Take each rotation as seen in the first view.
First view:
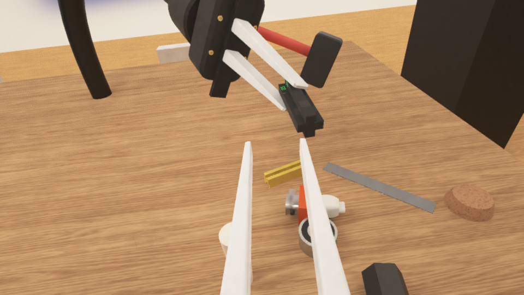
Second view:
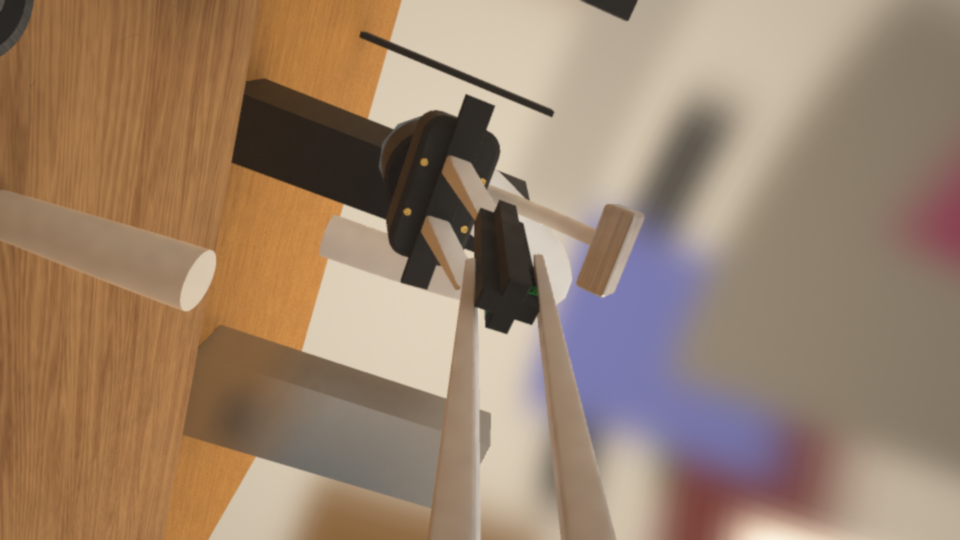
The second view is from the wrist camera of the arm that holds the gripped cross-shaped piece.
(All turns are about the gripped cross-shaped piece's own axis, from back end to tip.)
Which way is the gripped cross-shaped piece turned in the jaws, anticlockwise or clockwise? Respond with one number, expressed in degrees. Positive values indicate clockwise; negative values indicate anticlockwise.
-25.4
